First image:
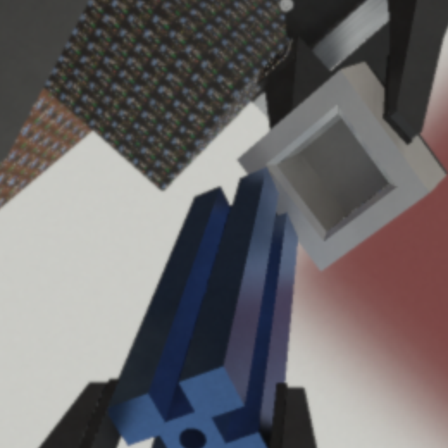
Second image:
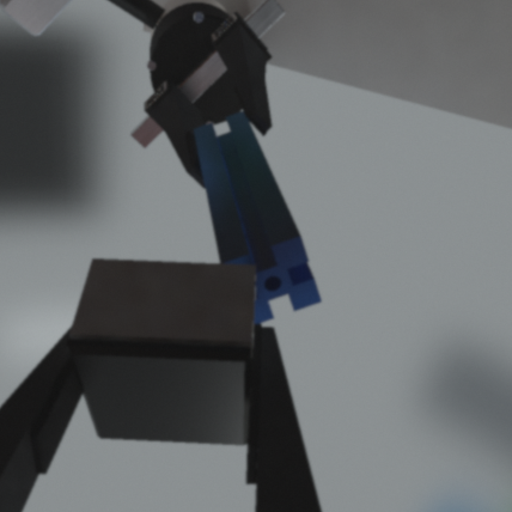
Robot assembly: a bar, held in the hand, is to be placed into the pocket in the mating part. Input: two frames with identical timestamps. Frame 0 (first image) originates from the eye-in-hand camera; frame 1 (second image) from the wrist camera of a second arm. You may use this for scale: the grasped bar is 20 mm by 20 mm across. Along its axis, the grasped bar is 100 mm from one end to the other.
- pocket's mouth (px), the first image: (330, 175)
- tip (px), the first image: (246, 217)
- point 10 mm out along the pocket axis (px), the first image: (317, 183)
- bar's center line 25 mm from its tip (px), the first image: (237, 254)
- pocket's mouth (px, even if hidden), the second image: (179, 314)
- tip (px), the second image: (272, 283)
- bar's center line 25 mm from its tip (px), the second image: (257, 236)
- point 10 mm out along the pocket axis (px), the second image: (184, 283)
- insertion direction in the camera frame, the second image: [-0.05, 0.74, -0.67]
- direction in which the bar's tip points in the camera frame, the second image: [0.14, 0.53, -0.84]
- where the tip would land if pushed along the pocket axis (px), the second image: (272, 305)
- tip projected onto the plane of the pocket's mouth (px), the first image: (257, 210)

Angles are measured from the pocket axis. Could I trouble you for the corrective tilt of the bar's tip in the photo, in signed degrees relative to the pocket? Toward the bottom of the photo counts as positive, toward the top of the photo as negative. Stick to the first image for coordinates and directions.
+5°

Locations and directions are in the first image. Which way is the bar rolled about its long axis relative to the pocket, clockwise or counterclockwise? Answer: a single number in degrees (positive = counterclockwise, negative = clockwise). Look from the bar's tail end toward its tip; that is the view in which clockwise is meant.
-18

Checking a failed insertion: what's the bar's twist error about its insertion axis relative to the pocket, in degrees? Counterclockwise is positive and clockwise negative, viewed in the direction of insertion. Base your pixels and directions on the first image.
-18°

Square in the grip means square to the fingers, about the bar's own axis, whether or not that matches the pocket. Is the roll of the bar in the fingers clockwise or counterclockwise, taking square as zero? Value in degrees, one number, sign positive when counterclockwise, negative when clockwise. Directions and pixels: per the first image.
24

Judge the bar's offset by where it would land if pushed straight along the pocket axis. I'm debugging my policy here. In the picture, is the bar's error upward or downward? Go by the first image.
Downward

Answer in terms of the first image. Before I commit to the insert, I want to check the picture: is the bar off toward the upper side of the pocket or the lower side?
It's off toward the lower side in the picture.

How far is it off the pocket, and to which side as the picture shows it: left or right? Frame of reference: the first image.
19.9 mm to the left

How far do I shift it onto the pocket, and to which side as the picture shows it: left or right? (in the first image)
19.9 mm to the right

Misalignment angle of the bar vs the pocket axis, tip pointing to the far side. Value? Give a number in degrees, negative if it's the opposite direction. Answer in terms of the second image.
-16

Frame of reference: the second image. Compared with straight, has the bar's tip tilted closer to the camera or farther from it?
Closer to the camera.

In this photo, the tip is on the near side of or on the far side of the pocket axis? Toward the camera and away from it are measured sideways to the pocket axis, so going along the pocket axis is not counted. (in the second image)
near side

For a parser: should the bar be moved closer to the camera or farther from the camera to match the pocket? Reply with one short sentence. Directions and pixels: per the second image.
It should be moved farther from the camera.

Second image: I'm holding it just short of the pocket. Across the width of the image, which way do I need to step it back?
To the left.

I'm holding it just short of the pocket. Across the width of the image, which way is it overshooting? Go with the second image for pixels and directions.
To the right.
